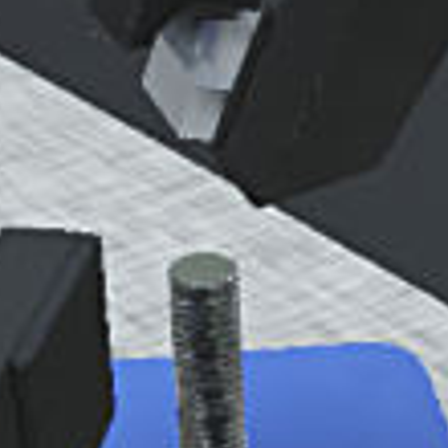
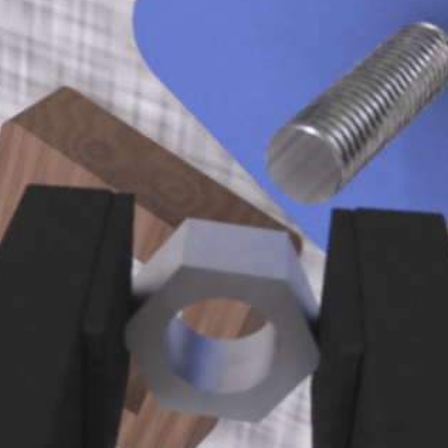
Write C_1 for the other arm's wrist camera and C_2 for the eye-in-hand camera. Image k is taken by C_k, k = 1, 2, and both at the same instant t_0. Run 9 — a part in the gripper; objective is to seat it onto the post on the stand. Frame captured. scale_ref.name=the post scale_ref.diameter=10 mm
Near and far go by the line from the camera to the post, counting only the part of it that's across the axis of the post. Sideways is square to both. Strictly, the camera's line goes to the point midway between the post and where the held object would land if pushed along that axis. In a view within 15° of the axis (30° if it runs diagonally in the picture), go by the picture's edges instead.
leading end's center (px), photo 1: (214, 99)
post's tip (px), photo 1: (202, 267)
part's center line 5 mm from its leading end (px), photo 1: (225, 69)
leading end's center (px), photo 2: (224, 295)
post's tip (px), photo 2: (301, 166)
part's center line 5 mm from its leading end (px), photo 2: (222, 324)
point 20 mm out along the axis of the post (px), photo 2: (211, 247)
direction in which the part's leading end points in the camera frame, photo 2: [0.10, -0.51, 0.86]
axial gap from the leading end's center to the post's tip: 25.7 mm
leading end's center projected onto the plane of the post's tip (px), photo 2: (340, 183)
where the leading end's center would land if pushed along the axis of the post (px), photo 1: (221, 281)

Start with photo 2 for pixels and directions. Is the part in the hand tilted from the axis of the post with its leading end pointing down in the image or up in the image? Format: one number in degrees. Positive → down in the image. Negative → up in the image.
-21

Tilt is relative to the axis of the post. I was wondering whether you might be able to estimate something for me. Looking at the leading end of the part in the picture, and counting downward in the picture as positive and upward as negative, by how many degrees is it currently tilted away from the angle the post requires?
-21°

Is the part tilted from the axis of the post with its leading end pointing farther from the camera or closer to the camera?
farther

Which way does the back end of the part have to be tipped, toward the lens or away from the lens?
Away from the lens

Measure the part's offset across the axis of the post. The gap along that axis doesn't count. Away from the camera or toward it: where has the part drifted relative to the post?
Toward it

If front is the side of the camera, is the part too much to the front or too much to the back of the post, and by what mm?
Too much to the front, 2.2 mm.
